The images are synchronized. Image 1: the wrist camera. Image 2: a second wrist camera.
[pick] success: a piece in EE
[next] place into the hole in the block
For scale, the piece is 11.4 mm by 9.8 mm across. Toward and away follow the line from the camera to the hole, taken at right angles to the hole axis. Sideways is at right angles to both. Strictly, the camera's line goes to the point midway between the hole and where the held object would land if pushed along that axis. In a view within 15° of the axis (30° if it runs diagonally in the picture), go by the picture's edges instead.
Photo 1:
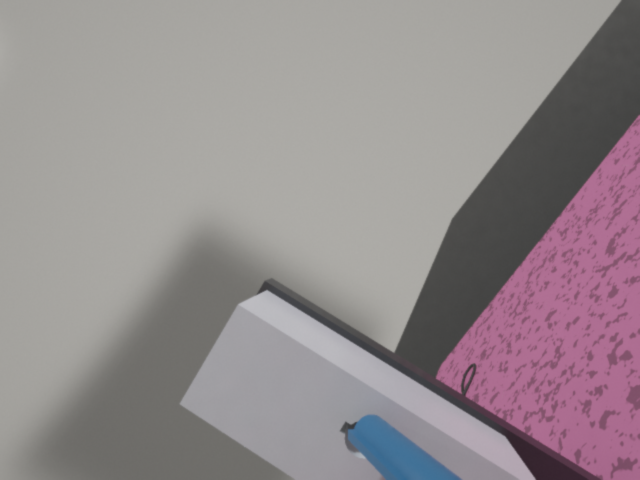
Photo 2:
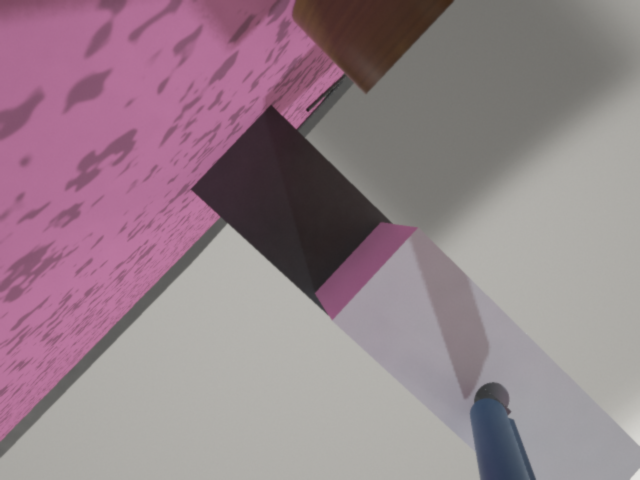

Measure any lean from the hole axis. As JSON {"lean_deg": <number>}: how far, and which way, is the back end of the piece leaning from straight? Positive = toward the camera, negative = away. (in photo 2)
{"lean_deg": 16}
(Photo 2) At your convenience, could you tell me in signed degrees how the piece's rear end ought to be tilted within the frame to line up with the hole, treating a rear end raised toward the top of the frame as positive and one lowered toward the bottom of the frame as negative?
+13°
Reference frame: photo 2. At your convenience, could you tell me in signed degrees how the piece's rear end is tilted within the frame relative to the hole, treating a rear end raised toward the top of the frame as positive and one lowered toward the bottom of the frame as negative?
-13°
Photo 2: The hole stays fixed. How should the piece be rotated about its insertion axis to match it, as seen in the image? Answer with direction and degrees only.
clockwise 30 degrees
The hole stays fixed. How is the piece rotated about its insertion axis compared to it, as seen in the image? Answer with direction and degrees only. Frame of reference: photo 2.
counterclockwise 30 degrees
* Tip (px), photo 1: [370, 432]
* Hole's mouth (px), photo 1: [363, 439]
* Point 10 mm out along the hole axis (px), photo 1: [363, 455]
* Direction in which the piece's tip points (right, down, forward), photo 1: [-0.26, 0.07, 0.96]
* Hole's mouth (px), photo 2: [491, 400]
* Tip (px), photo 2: [488, 415]
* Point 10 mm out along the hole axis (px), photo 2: [510, 415]
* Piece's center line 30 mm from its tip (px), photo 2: [503, 474]
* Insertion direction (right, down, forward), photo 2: [-0.12, -0.07, 0.99]
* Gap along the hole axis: 3 mm
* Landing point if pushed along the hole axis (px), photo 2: [482, 410]
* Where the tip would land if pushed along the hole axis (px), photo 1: [370, 427]
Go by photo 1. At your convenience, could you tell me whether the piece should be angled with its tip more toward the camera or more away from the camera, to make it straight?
Toward
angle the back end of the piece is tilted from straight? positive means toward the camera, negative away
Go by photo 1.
+4°
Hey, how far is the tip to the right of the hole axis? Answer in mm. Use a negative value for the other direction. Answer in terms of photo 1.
2
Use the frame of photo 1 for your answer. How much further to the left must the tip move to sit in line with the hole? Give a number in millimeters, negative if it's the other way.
2
